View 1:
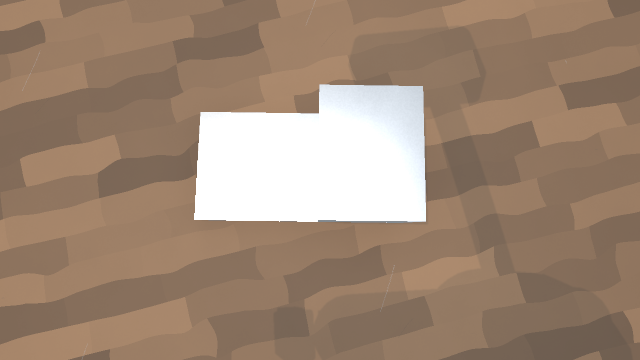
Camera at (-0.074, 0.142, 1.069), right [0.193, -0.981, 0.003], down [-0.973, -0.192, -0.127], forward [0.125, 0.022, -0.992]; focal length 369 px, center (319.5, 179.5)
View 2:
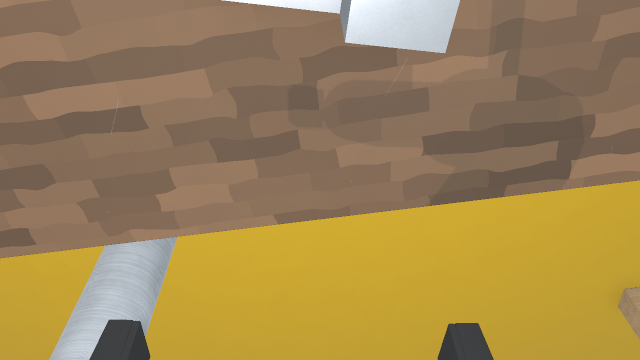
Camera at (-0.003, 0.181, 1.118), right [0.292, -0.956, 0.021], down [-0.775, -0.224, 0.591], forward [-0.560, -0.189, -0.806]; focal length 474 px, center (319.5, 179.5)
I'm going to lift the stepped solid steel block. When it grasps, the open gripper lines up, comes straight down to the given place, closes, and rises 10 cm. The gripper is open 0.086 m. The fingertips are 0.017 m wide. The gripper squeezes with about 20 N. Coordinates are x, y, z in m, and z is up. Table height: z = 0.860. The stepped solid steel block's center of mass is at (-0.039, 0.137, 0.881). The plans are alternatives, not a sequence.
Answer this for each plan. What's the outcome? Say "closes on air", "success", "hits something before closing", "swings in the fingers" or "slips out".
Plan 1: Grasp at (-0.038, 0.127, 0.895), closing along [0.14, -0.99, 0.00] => success
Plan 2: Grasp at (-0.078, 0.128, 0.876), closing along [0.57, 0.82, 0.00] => slips out
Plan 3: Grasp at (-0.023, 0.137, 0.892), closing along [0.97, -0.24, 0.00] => hits something before closing
